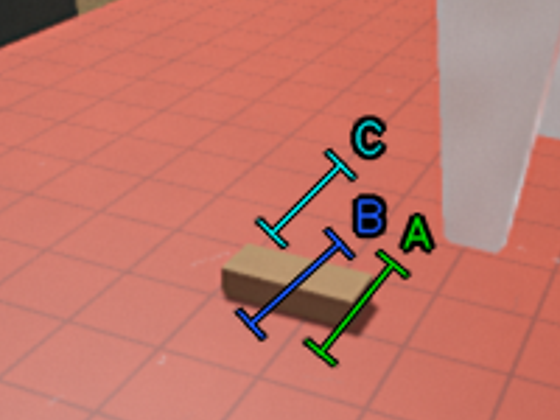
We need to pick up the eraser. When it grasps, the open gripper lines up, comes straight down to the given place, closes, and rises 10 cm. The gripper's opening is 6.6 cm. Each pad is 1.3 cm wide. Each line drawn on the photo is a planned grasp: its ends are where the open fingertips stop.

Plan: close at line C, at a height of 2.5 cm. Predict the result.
The fingers miss it, and close on air.
